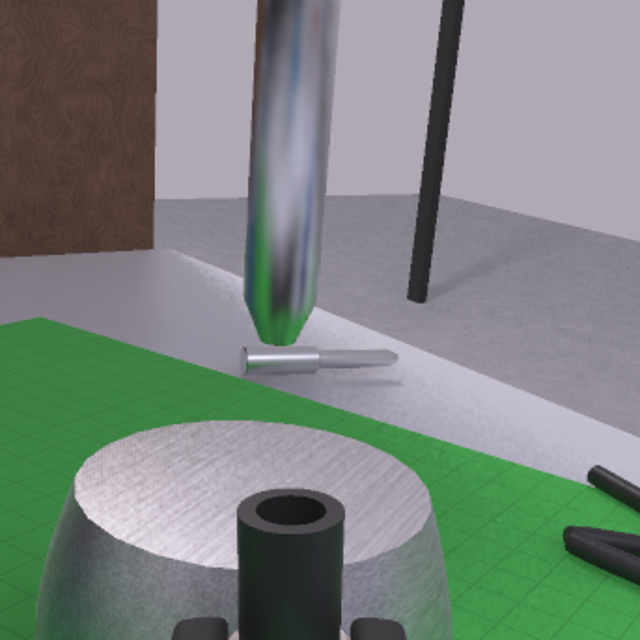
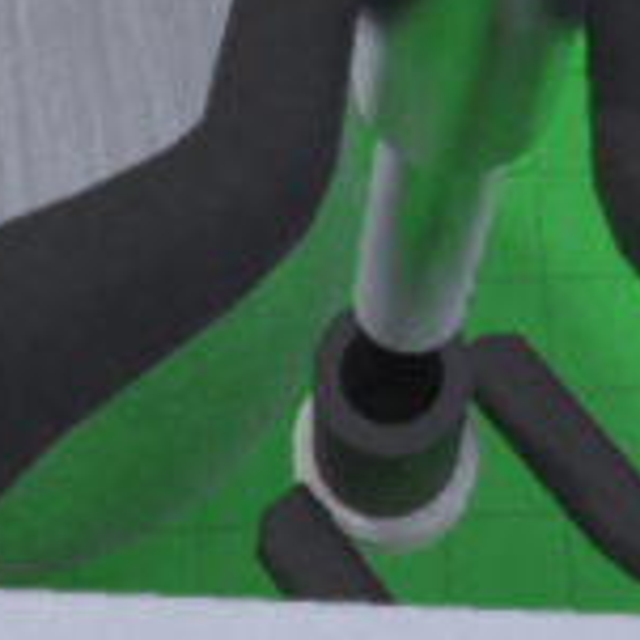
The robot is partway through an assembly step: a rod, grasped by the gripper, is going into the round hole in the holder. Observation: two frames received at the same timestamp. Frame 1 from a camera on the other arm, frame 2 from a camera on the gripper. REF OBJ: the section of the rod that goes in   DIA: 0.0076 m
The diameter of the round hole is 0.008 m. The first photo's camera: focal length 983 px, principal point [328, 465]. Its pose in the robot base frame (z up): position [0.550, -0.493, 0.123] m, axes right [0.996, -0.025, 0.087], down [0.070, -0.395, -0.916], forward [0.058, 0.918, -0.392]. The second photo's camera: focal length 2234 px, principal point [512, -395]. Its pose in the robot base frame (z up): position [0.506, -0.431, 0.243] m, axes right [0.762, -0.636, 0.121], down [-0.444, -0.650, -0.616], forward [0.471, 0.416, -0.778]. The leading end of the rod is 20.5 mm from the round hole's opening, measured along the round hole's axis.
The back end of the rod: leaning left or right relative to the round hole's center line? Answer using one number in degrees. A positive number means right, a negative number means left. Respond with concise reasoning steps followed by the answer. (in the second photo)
Leading end at [405, 320]
30 mm back along its center line: [446, 127]
If it were straight, that would be at [421, 142]
The difference has a component of 23.7 px right
At about 17.58 px/mm, that's 23.7 / 17.58 = 1.3 mm
Its back end leans asin(1.3 / 30) = 2° that way, so its leading end points left
Final answer: 2

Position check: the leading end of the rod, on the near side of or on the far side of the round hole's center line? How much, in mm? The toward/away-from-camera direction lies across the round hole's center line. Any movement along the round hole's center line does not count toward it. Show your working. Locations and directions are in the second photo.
The second photo: leading end at [405, 320], round hole at [392, 372]
The first photo: leading end at [277, 340], round hole at [291, 509]
Let g be the gap along the axis, d the offset away from the second photo's camera, and s the offset to the right in the second photo
s ≈ 0.6 mm
In the second photo it looks 3.3 mm out along the axis: 0.3 g + 0.95 d - 0.01 s = 3.3
In the first photo it looks 17.4 mm out along the axis: 0.9 g + 0.31 d - 0.29 s = 17.4
Solving: g = 20.6 mm, d = -3.0 mm
Final answer: 3.0 mm to the near side

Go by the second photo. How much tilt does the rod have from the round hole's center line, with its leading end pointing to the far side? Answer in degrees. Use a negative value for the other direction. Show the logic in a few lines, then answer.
Leading end at [405, 320]
30 mm back along its center line: [446, 127]
If it were straight, that would be at [421, 142]
The difference has a component of 16.9 px to the far side
At about 16.61 px/mm, that's 16.9 / 16.61 = 1.0 mm
Its back end leans asin(1.0 / 30) = 2° that way, so its leading end points to the near side
Final answer: -2
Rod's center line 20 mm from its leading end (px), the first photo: [290, 137]
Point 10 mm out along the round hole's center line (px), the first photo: [292, 427]
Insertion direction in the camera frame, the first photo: [-0.03, 0.92, 0.39]
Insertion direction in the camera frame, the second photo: [-0.07, 0.59, 0.80]
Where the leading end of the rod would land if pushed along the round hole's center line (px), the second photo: [397, 413]
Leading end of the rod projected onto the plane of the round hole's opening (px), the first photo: [276, 519]

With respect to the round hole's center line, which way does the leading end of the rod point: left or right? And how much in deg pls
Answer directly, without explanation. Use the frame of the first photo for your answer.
3 deg left
